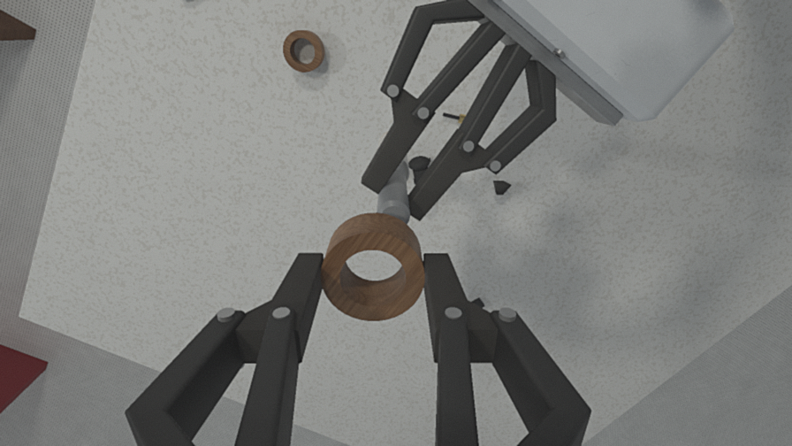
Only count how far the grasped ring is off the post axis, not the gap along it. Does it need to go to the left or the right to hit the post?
right

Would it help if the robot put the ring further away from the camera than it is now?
No
